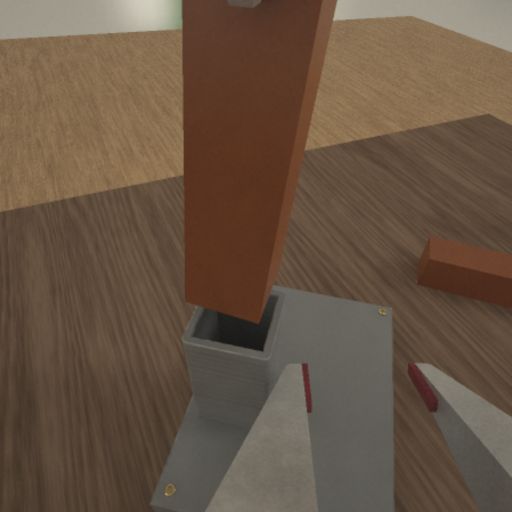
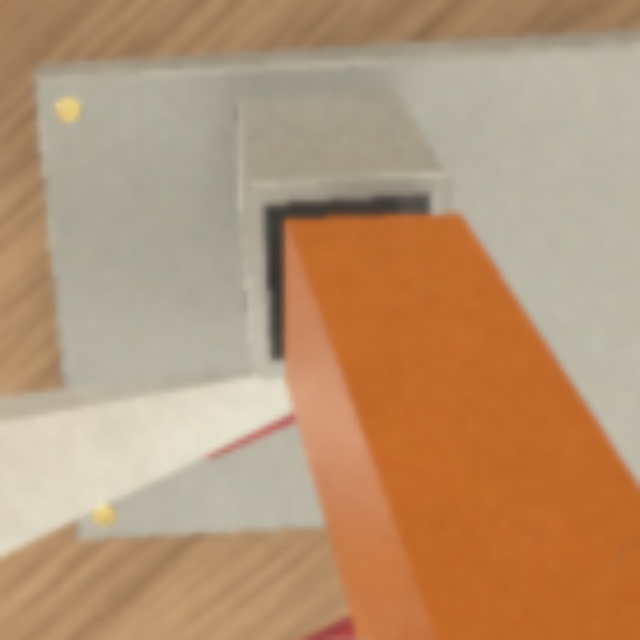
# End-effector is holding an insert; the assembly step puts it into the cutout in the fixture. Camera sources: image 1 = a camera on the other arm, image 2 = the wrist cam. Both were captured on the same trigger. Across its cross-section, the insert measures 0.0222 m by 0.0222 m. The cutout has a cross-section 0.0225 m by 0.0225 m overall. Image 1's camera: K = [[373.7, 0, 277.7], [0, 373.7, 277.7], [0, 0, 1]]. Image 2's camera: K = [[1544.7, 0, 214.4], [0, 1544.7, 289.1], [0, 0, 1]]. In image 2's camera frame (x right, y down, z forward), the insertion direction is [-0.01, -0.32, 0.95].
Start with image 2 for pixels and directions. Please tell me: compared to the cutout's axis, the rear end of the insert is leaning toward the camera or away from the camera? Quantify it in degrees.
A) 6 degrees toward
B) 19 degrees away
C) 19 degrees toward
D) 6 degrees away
D

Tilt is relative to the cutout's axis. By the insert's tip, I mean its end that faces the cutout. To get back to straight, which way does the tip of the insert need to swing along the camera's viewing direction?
Away from the camera
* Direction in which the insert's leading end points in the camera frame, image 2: [-0.09, -0.40, 0.91]
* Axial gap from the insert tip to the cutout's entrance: 11.3 mm
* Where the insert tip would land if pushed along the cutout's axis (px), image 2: (362, 270)
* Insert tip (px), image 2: (371, 297)
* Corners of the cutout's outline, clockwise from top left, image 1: (214, 283), (277, 296), (262, 350), (191, 335)
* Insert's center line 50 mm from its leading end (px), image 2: (461, 502)
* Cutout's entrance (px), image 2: (350, 279)

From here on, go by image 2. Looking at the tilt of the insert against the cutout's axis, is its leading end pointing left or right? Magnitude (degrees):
Left, 3 degrees

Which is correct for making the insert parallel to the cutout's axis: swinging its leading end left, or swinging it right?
Right
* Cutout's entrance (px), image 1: (237, 315)
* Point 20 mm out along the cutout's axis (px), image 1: (235, 271)
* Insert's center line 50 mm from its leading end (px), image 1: (252, 125)
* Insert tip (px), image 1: (234, 287)

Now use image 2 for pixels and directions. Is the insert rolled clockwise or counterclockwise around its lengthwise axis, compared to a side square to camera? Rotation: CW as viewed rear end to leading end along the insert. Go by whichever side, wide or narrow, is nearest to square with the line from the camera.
Clockwise

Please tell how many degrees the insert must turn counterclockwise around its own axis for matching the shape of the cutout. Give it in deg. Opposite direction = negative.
2
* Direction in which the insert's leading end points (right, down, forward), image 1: [-0.16, 0.72, 0.67]

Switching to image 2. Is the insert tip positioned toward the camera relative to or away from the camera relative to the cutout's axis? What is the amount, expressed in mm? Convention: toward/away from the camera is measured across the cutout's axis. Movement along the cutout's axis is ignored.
Toward, 0.8 mm

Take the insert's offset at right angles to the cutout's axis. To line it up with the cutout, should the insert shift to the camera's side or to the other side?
the other side
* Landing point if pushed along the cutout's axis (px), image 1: (234, 310)
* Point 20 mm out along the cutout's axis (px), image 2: (364, 331)

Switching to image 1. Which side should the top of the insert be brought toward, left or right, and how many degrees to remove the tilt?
Left, 6°

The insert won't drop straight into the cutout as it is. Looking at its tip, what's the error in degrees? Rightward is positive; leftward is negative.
-6°
